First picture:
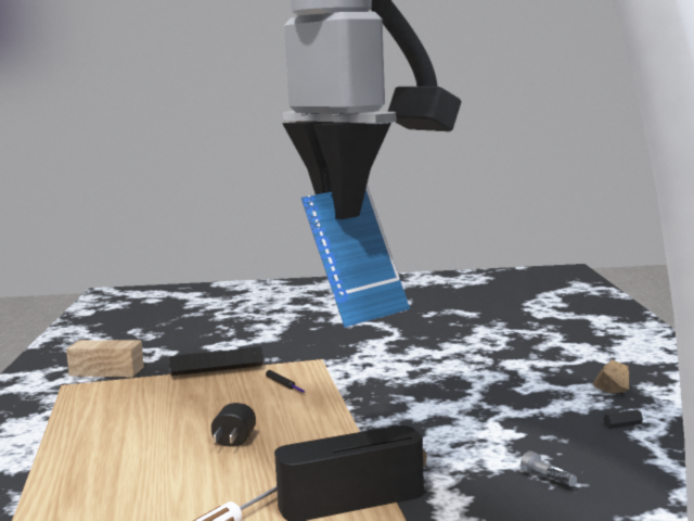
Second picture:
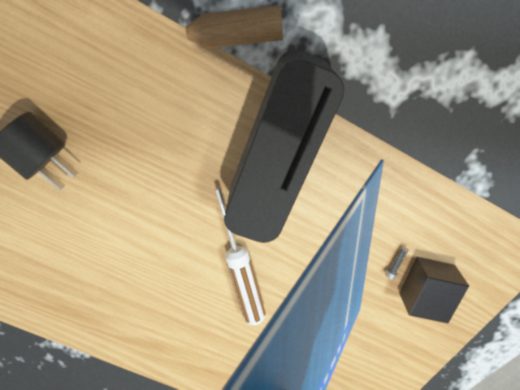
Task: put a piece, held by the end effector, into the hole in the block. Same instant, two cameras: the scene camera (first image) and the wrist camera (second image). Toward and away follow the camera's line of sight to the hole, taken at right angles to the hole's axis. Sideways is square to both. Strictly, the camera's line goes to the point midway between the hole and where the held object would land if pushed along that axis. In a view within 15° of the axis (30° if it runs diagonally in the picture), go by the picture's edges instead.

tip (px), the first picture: (378, 318)
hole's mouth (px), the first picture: (372, 444)
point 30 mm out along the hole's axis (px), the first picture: (371, 401)
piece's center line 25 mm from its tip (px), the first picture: (365, 280)
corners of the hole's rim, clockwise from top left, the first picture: (331, 450), (411, 436), (412, 438), (333, 452)
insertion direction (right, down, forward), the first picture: [0.04, 0.98, 0.21]
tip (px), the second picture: (369, 241)
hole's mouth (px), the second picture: (304, 141)
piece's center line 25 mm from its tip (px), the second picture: (346, 286)
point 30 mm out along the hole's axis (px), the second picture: (310, 163)
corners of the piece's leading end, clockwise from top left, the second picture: (380, 163), (383, 164), (360, 306), (358, 305)
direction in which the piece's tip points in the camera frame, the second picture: [0.44, -0.39, 0.80]
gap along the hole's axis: 90.1 mm
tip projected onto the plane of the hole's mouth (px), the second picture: (331, 147)
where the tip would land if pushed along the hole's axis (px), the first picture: (383, 451)
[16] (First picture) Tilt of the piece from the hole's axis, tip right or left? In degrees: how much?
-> 16.6° right
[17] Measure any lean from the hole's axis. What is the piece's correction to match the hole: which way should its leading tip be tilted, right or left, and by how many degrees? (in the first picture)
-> Left, 16.6 degrees
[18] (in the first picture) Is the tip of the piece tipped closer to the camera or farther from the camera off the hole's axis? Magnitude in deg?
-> 19.8° closer
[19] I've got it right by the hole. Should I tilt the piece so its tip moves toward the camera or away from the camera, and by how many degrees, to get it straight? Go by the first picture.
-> Tip away from the camera, 19.8°
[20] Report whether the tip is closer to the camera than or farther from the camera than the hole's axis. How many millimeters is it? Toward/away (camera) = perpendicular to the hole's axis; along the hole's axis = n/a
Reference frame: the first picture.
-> 12.0 mm closer
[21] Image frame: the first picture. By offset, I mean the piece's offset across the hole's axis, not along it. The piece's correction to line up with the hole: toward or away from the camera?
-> Away
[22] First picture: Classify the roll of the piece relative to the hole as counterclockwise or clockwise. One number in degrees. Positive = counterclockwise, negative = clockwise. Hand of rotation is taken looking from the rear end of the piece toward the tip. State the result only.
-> 19.4
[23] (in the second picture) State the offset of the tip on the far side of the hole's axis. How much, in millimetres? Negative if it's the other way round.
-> 7.3
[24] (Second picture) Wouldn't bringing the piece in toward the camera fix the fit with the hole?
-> Yes
